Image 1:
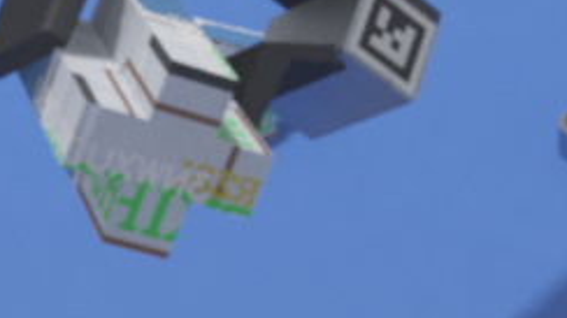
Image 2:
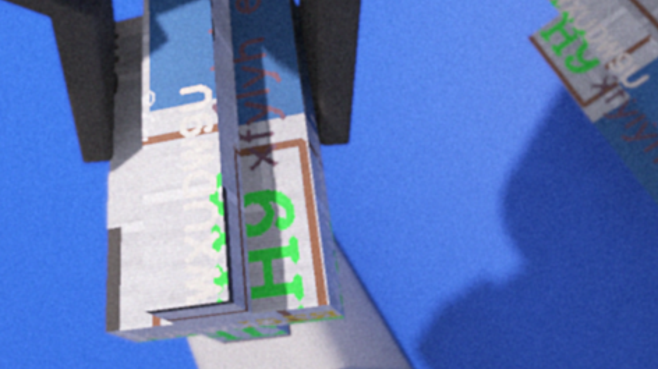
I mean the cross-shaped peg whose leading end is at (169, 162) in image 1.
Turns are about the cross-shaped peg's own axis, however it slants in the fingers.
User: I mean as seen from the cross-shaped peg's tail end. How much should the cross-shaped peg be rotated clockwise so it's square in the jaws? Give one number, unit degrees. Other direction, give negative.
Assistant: -17
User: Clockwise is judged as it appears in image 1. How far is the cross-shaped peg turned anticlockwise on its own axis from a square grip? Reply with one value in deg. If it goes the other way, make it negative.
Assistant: 17
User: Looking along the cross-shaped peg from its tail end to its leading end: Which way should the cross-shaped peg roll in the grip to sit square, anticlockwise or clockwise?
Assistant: anticlockwise
